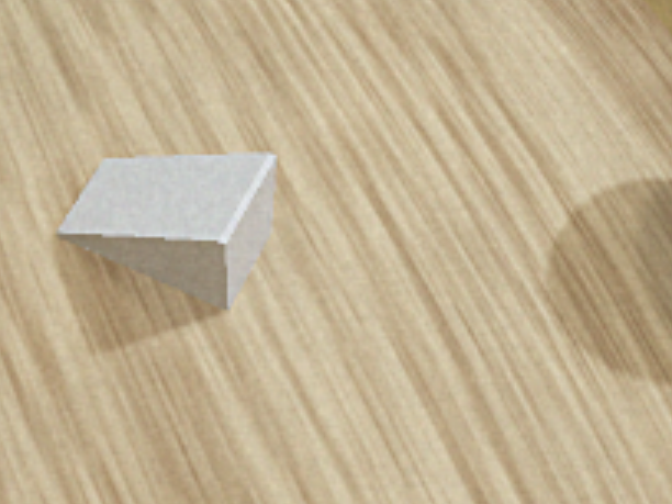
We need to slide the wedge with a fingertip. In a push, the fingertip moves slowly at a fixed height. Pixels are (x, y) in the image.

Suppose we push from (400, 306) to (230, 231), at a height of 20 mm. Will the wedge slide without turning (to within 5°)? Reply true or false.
true
